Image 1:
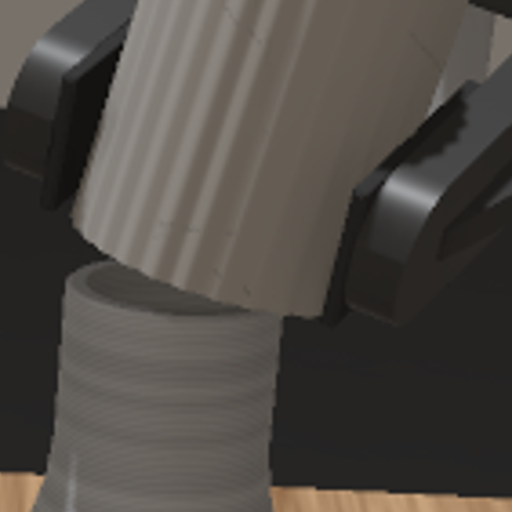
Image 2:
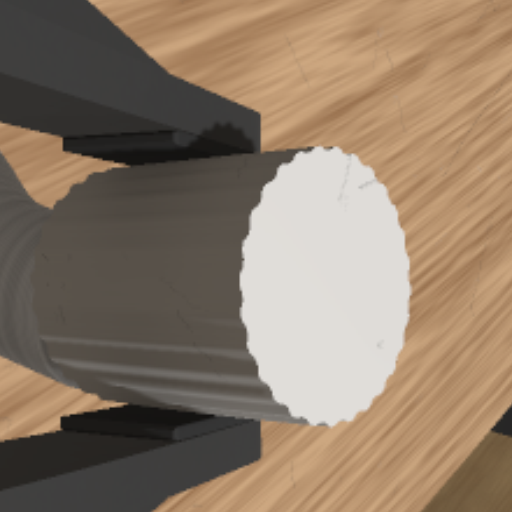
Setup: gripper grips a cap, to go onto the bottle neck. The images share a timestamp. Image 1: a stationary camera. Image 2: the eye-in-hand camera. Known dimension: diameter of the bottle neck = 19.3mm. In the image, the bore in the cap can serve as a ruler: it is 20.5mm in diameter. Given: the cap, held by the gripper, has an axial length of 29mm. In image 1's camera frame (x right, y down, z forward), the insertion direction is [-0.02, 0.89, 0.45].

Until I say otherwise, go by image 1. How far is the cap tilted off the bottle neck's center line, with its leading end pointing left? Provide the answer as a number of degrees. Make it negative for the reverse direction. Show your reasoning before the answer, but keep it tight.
Leading end at [215, 257]
20 mm back along its center line: [290, 35]
If it were straight, that would be at [236, 26]
The difference has a component of 54.1 px right
At about 11.93 px/mm, that's 54.1 / 11.93 = 4.5 mm
Its rear end leans asin(4.5 / 20) = 13° that way, so its leading end points left
Final answer: 13
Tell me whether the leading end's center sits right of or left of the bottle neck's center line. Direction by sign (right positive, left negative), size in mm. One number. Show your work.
Leading end at [215, 257], bottle neck at [174, 285]
Gap along the axis ≈ 3.1 mm
Pushed straight on, it lands at [211, 292]
Its miss has a component of 37.4 px right
Scale that way ≈ 11.43 px/mm
Offset = 37.4 / 11.43 = 3.3 mm
Final answer: 3.3
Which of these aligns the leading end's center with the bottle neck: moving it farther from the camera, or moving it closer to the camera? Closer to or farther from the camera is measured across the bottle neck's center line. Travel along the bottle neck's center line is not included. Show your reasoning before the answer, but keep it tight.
Image 1: leading end at [215, 257], bottle neck at [174, 285]
Image 2: leading end at [124, 285], bottle neck at [100, 309]
Let g be the gap along the axis, d the offset away from image 1's camera, and s the offset to the right in image 1
s ≈ 3.3 mm
In image 1 it looks 2.6 mm out along the axis: 0.96 g + 0.27 d = 2.6
In image 2 it looks 1.7 mm out along the axis: 0.72 g - 0.56 d - 0.41 s = 1.7
Solving: g = 3.1 mm, d = -1.4 mm
Final answer: Farther
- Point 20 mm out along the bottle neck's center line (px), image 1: [195, 57]
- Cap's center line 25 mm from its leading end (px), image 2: [297, 286]
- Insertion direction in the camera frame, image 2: [-0.85, -0.13, 0.52]
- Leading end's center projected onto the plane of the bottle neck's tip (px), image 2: [105, 278]
